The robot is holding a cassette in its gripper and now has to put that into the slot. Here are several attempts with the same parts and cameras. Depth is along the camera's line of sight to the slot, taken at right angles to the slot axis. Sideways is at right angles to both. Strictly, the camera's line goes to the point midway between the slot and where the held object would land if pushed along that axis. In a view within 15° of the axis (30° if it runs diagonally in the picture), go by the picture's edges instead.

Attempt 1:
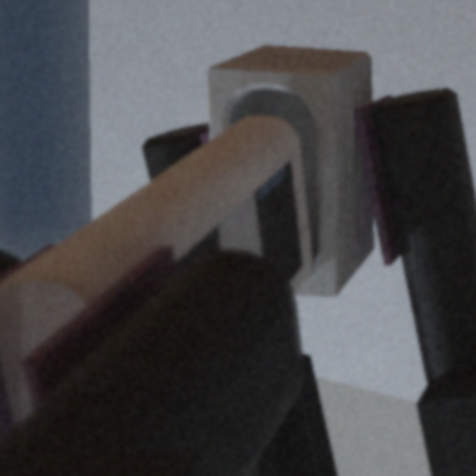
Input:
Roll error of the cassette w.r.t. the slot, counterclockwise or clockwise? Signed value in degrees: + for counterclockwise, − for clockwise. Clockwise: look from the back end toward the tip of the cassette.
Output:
3
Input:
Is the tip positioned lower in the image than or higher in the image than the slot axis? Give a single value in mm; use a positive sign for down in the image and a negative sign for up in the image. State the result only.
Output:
2.3
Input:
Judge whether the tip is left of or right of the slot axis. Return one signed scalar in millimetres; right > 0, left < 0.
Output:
0.2
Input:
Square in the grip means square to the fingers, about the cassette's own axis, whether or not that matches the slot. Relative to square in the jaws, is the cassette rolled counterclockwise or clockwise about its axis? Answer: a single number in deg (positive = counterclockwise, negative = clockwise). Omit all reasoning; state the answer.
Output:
0
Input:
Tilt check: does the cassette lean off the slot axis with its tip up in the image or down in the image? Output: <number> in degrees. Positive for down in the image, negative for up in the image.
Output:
-2

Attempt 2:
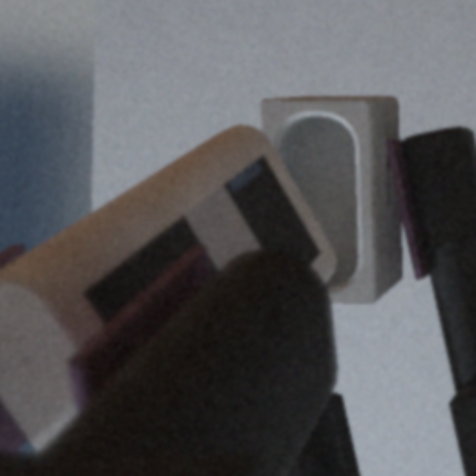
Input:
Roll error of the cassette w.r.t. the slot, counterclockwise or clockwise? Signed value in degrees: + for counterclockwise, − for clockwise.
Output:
25
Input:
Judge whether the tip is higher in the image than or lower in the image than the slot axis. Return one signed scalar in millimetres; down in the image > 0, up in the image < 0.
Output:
-2.0
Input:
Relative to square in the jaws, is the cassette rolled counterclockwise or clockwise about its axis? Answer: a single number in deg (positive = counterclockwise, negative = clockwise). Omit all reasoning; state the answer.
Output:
25

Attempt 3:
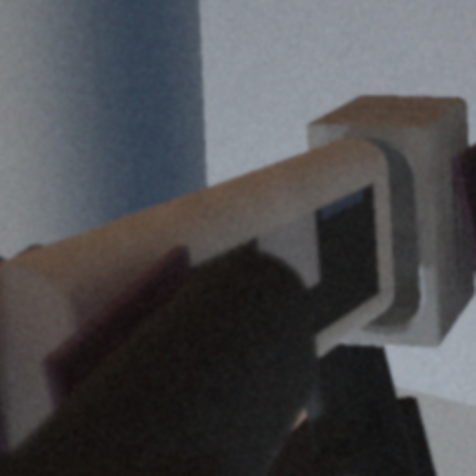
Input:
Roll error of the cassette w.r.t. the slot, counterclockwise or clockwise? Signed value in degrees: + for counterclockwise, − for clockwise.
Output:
0
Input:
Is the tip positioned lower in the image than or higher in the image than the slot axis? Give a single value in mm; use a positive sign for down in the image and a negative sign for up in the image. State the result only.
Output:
-2.4
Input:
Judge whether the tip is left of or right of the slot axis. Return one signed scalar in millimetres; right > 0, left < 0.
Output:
-1.5
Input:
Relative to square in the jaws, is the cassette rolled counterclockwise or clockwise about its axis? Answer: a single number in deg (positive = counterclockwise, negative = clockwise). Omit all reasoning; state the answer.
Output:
-1
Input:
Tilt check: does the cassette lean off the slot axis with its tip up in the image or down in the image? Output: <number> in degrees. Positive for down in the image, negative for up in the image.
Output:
2

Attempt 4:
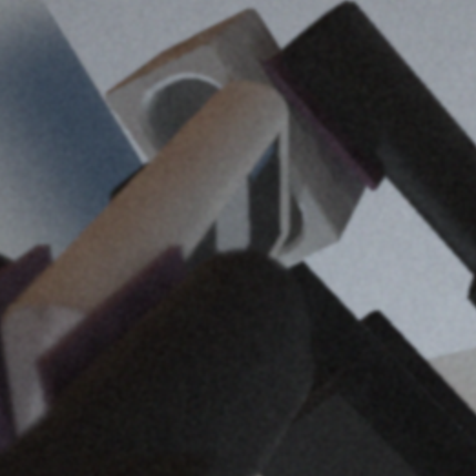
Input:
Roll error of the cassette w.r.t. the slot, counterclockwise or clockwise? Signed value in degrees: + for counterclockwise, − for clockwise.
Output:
-33
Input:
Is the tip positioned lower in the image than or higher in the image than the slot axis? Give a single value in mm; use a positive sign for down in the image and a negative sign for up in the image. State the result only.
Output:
-1.0
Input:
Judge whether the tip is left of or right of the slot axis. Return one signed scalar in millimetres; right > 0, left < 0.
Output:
4.8
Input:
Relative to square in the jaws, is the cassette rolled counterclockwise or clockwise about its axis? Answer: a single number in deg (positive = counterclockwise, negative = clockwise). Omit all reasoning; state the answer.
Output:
-8
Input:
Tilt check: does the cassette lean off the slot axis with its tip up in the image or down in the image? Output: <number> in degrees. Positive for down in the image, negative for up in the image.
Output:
-2

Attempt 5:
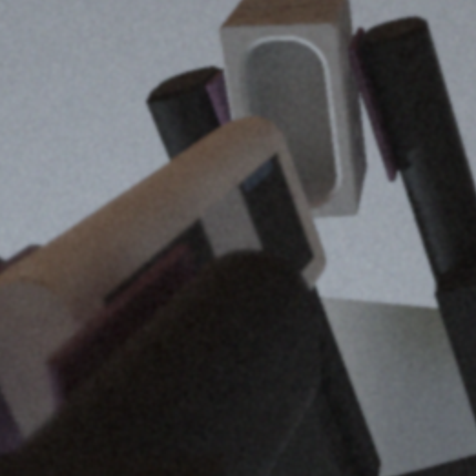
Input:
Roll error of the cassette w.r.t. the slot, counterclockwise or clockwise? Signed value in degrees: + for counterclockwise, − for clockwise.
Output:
13
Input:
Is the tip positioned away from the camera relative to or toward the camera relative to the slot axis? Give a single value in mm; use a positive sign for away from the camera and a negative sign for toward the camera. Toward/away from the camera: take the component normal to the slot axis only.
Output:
3.1
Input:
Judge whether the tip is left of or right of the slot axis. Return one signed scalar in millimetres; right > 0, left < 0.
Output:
1.9
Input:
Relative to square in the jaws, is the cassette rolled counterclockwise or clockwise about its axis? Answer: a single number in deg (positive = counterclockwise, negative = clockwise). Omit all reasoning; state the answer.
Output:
13
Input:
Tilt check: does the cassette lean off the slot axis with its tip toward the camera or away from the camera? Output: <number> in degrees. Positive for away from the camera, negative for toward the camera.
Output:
1

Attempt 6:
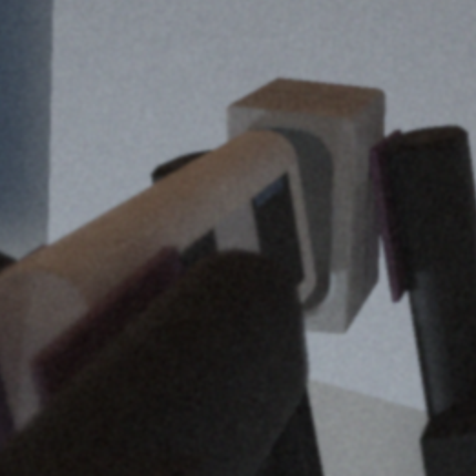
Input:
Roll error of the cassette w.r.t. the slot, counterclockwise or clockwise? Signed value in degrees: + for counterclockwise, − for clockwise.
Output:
10
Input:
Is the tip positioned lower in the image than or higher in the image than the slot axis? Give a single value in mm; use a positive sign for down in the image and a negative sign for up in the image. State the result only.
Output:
-1.3
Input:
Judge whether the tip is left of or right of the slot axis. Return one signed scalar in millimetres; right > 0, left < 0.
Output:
-2.1
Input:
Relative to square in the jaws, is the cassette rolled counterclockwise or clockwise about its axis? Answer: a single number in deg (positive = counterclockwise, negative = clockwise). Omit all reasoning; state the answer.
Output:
4
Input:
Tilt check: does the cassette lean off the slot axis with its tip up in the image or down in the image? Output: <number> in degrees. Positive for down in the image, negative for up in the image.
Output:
2

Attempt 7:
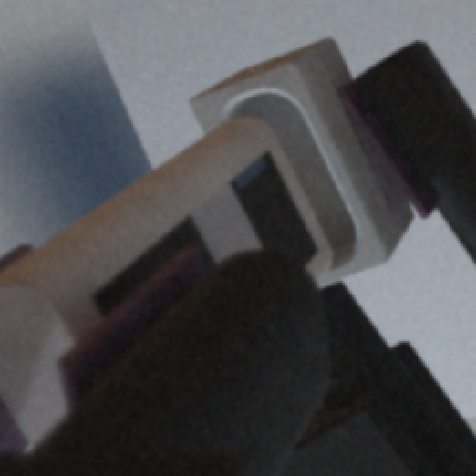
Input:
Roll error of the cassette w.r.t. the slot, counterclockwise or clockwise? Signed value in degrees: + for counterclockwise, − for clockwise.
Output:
0
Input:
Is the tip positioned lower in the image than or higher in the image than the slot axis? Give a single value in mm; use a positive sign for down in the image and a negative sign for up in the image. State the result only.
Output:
0.1
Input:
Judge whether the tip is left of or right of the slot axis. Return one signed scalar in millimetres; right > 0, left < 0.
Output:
0.1
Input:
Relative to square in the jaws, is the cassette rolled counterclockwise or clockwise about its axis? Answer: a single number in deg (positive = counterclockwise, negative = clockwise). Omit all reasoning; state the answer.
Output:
20
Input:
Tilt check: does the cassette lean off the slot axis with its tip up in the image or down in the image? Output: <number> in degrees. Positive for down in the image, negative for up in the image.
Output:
0

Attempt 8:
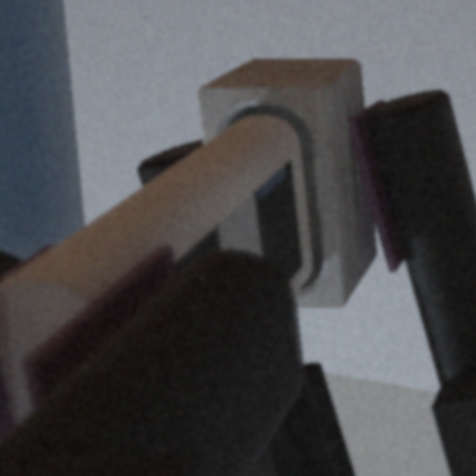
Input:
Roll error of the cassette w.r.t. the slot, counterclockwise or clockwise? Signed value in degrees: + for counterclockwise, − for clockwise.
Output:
0
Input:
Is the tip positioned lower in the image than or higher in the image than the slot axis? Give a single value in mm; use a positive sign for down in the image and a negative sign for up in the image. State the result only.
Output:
0.0
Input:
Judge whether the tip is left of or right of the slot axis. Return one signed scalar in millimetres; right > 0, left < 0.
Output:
0.0
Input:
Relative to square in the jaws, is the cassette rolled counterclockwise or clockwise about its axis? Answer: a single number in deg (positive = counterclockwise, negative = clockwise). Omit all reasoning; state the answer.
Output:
0
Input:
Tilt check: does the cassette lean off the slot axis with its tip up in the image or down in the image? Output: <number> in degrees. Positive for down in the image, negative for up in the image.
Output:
0
